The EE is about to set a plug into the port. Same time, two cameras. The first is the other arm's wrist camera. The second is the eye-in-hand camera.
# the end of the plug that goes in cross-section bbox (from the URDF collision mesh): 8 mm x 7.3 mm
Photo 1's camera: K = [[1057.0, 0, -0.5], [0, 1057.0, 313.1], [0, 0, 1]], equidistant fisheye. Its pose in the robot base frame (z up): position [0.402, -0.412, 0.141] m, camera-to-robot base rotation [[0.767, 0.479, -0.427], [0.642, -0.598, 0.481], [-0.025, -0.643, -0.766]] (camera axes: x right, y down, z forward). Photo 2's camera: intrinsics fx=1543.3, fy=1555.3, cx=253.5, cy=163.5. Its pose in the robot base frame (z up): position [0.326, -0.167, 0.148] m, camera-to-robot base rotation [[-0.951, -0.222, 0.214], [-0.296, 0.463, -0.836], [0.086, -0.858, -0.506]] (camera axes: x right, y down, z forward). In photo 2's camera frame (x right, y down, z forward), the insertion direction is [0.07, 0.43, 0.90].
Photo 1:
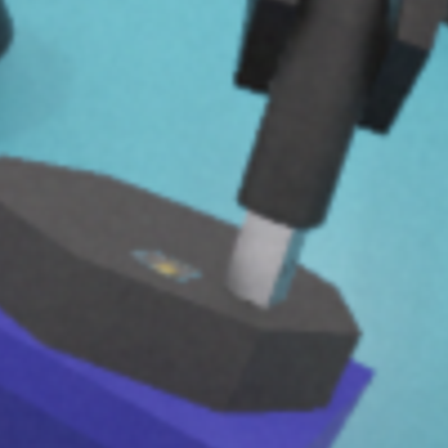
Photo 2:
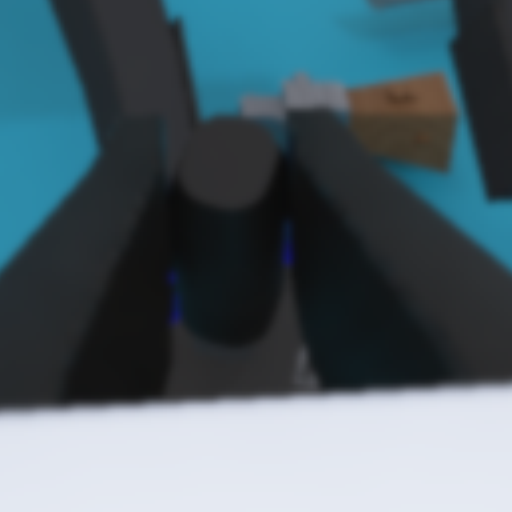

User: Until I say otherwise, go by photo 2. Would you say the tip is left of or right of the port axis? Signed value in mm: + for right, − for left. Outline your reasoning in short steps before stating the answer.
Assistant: Tip at [231, 331], port at [335, 355]
Gap along the axis ≈ 1.7 mm
Pushed straight in, it lands at [232, 336]
Its miss has a component of 98.4 px left
Scale that way ≈ 7.93 px/mm
Offset = 98.4 / 7.93 = 12.4 mm
So: -12.4
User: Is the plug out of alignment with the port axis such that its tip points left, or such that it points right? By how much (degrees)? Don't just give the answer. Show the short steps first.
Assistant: Tip at [231, 331]
30 mm back along its center line: [229, 230]
If it were straight, that would be at [208, 239]
The difference has a component of 22.3 px right
At about 9.22 px/mm, that's 22.3 / 9.22 = 2.4 mm
Its rear end leans asin(2.4 / 30) = 5° that way, so its tip points left
So: left, 5 degrees
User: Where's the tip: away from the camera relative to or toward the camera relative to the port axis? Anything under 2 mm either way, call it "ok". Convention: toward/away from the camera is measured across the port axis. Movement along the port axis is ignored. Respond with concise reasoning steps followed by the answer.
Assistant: Photo 2: tip at [231, 331], port at [335, 355]
Photo 1: tip at [251, 294], port at [165, 264]
Let g be the gap along the axis, d the offset away from photo 2's camera, and s the offset to the right in photo 2
s ≈ -12.4 mm
In photo 2 it looks 3.8 mm out along the axis: 0.31 g + 0.94 d + 0.1 s = 3.8
In photo 1 it looks 0.8 mm out along the axis: 0.97 g - 0.24 d - 0.02 s = 0.8
Solving: g = 1.8 mm, d = 4.8 mm
So: away
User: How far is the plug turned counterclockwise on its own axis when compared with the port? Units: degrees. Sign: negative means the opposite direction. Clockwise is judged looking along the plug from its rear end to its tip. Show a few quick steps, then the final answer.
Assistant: Across its tip, its midline runs from [204, 323] to [259, 340]
Matched to the port, that would run from [203, 325] to [259, 338]
So it's rolled about 3° clockwise
So: -3
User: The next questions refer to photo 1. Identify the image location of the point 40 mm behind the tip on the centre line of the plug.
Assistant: [341, 18]
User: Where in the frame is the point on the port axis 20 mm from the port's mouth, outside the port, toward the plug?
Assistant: [217, 135]
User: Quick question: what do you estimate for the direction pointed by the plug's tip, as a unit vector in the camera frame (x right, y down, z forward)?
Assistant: [-0.24, 0.90, 0.35]
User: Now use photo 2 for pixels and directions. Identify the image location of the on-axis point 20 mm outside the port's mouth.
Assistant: [331, 299]
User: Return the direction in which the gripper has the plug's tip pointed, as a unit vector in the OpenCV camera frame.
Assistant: [-0.01, 0.46, 0.89]
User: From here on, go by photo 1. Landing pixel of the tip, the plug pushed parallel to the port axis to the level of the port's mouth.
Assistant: [247, 305]
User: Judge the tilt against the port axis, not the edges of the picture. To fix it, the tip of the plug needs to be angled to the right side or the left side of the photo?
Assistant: It needs to be angled to the left side.
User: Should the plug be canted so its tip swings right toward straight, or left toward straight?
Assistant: Left
